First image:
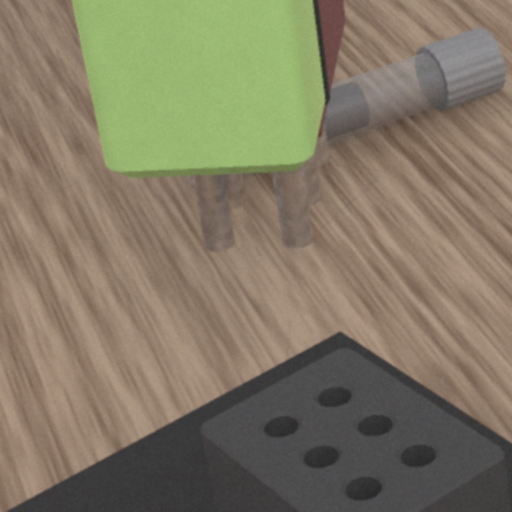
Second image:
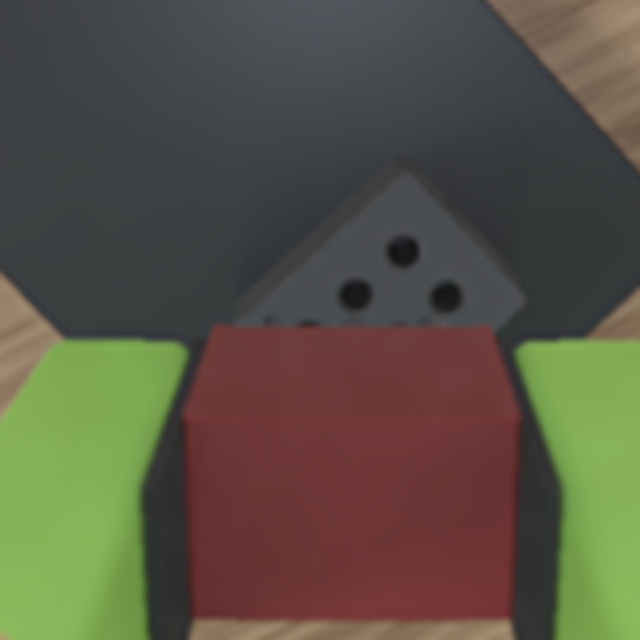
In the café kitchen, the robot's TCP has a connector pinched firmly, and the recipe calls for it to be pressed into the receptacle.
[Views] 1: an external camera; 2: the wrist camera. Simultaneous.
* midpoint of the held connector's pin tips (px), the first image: (268, 200)
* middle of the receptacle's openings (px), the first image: (348, 438)
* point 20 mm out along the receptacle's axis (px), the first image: (326, 295)
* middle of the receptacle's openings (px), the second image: (378, 318)
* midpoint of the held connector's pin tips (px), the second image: (351, 368)
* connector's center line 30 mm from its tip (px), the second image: (351, 477)
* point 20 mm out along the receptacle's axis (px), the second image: (384, 363)
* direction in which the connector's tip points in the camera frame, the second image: [0.00, -0.18, 0.98]
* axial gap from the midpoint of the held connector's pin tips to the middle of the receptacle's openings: 35 mm
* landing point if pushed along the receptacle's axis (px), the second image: (347, 288)
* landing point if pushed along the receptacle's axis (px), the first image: (311, 460)
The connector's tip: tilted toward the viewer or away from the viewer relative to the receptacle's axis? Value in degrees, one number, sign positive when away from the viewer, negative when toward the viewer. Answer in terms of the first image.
1
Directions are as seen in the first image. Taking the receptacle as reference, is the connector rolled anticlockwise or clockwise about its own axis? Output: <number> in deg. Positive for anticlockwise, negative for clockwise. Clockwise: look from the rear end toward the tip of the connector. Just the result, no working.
-43
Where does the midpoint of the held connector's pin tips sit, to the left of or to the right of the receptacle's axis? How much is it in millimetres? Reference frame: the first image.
left, 5 mm
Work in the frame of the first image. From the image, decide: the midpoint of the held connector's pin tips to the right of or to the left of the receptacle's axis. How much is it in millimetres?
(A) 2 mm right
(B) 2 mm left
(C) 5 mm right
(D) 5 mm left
D
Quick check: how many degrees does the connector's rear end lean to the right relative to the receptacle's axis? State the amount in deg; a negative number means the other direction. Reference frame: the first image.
1
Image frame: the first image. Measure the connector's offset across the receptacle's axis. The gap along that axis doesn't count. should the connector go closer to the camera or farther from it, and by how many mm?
farther from the camera, 3 mm
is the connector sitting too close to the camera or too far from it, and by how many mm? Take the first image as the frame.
too close to the camera, 3 mm
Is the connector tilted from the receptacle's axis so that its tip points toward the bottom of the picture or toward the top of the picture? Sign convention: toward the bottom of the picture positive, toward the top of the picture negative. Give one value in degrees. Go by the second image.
-1
